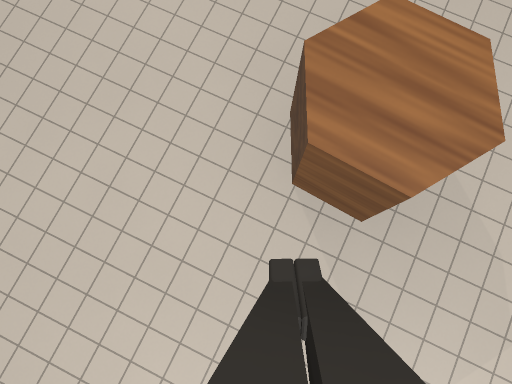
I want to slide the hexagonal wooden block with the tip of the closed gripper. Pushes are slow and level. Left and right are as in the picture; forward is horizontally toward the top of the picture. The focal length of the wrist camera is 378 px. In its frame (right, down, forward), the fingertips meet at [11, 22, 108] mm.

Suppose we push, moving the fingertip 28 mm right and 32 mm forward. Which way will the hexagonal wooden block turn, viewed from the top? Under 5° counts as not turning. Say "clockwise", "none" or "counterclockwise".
counterclockwise
